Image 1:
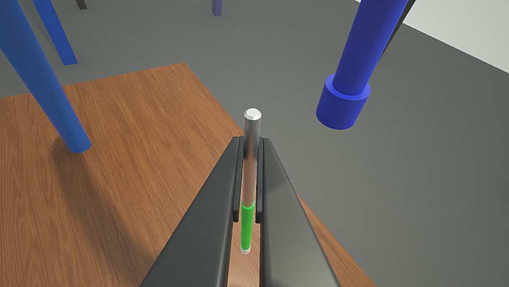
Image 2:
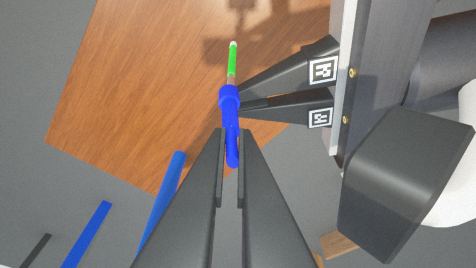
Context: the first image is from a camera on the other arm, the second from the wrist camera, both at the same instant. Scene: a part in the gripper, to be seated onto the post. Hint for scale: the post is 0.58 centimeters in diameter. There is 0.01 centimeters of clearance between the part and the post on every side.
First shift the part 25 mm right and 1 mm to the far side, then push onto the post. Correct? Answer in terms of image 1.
Not yet. That move goes the wrong way. Tilt the part's back end 4° to the far side, pivoting on its leading end. Shift the part 25 mm left and 1 mm to the far side. Then slide it straight on.
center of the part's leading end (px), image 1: (335, 116)
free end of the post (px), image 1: (252, 112)
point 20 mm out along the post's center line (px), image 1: (256, 54)
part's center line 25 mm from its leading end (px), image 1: (371, 29)
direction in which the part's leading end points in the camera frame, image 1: [-0.01, 0.62, 0.78]
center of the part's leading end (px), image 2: (228, 92)
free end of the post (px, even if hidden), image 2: (228, 121)
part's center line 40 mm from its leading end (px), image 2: (231, 144)
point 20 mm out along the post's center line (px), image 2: (226, 142)
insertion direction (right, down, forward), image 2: [0.02, -0.67, 0.74]
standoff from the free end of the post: 6 mm
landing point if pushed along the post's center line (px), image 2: (229, 87)
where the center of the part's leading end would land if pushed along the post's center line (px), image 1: (329, 130)
